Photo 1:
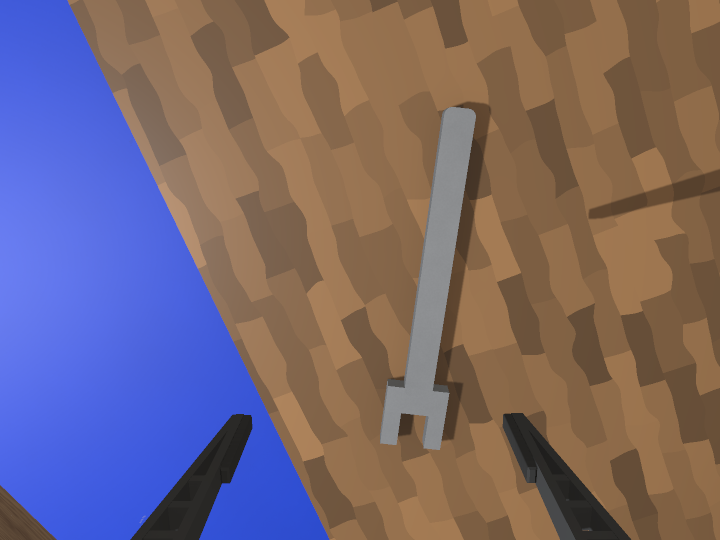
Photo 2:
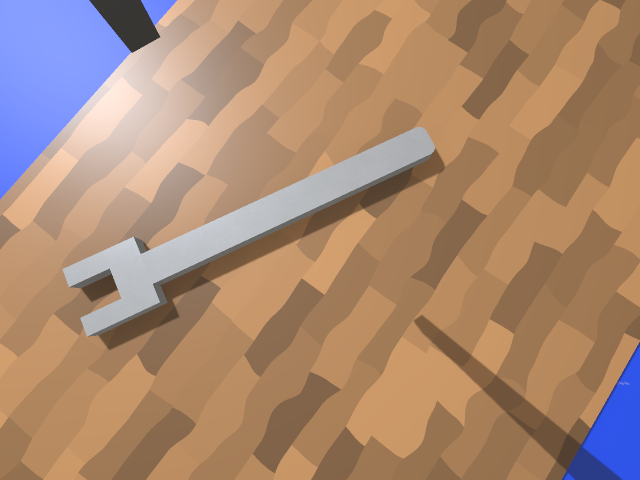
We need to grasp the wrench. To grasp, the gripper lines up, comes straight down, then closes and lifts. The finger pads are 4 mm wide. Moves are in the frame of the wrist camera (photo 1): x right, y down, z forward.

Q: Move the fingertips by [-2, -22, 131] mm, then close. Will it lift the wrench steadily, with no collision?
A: No

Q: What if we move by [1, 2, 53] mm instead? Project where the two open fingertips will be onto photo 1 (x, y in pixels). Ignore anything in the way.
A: [282, 386] and [468, 385]

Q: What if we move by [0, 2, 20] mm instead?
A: [265, 410] and [485, 408]
